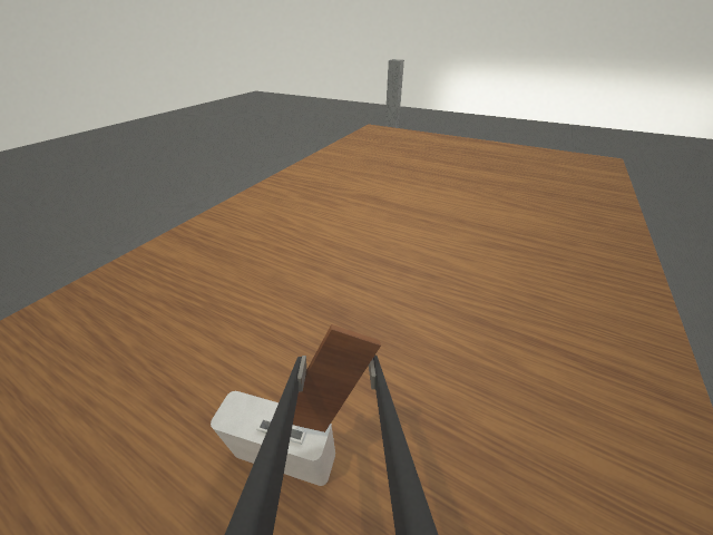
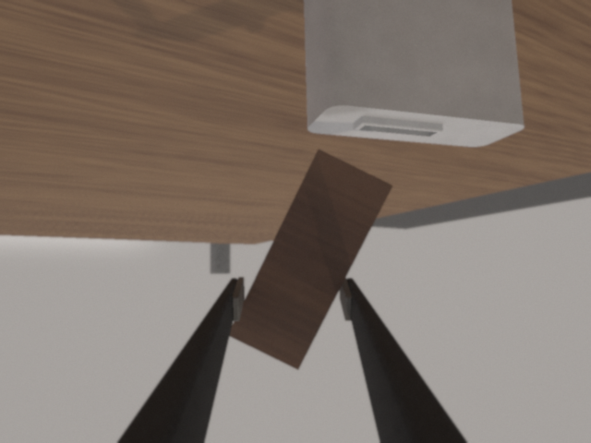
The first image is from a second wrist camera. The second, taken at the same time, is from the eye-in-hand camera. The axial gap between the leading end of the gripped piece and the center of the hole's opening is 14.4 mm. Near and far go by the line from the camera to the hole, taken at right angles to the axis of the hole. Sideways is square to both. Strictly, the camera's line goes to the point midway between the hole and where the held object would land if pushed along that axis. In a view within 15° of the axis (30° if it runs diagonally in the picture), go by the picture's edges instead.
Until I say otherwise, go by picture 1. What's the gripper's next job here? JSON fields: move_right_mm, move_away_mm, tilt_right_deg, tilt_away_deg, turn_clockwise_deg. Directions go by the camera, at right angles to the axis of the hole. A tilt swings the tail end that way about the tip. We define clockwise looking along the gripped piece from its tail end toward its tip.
{"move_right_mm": -14.2, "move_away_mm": 10.4, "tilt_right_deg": -31, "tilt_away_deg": -1, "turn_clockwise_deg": 18}
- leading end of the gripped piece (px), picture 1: (303, 424)
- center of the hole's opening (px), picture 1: (281, 429)
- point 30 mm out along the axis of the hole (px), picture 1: (272, 410)
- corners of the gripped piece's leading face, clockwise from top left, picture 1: (281, 415), (324, 425), (324, 432), (280, 422)
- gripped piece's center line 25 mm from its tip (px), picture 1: (318, 398)
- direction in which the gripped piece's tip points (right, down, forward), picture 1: [-0.44, 0.82, 0.37]
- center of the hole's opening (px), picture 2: (398, 131)
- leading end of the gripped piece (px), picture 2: (355, 167)
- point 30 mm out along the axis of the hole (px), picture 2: (403, 209)
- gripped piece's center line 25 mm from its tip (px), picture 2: (324, 227)
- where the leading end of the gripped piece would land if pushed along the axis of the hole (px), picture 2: (353, 129)
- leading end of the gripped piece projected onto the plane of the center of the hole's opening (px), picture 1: (306, 433)
